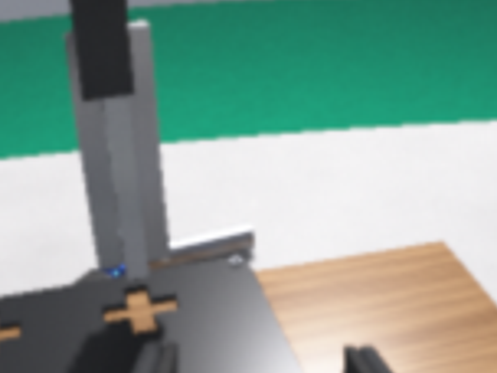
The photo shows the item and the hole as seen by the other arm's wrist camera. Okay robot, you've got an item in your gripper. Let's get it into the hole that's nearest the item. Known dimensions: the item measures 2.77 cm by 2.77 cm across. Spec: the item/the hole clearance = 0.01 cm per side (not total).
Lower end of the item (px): (134, 260)
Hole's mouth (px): (139, 306)
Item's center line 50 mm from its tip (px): (118, 137)
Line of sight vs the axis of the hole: 55 degrees
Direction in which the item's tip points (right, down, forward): [0.02, 0.86, 0.51]
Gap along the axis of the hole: 19.4 mm
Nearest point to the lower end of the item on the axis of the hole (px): (133, 264)
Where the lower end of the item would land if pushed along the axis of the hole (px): (140, 303)
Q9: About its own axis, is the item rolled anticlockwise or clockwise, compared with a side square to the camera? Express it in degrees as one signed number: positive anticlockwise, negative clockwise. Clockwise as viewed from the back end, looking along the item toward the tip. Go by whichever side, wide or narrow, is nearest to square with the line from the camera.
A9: +3
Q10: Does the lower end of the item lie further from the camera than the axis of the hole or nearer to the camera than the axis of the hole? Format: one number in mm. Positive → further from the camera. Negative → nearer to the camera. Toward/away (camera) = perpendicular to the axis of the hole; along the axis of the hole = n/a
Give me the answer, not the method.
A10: +2.5
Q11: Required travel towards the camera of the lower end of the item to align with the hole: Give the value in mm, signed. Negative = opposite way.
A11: +2.5
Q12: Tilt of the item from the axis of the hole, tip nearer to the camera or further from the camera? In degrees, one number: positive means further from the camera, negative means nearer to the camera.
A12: 0
